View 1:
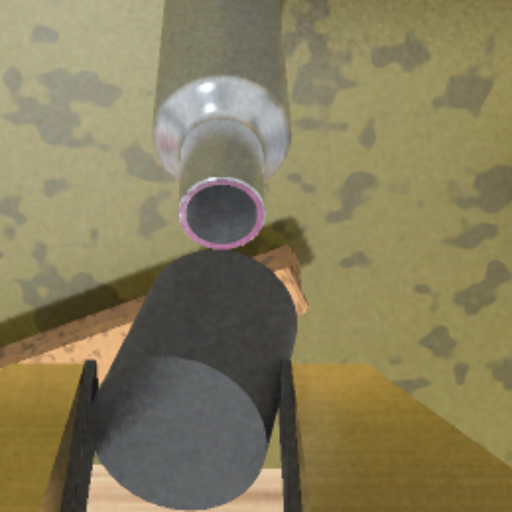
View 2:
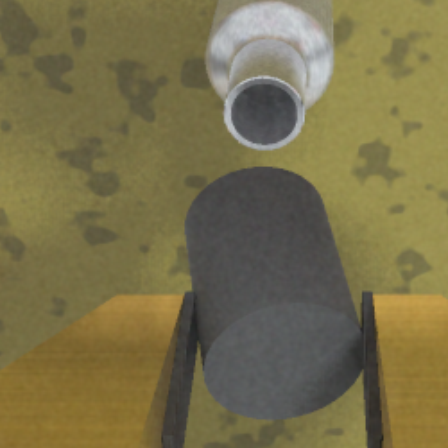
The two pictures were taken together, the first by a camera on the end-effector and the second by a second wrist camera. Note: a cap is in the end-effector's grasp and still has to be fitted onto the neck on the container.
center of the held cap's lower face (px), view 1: [221, 317]
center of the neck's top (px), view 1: [221, 214]
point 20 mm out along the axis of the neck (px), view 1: [221, 309]
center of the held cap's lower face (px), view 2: [255, 222]
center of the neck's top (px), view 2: [264, 114]
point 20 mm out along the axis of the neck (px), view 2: [257, 180]
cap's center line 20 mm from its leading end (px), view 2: [280, 339]
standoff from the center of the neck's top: 25 mm
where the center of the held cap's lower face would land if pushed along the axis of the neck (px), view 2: [264, 134]
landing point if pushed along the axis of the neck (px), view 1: [222, 195]

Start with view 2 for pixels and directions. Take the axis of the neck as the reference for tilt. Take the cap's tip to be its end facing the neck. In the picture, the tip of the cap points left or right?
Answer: left

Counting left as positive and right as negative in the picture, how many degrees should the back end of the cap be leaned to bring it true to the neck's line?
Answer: 11°

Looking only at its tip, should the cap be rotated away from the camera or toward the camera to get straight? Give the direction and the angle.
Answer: Away from the camera, 9°

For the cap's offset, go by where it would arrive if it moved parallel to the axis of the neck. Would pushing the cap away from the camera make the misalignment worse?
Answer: Yes
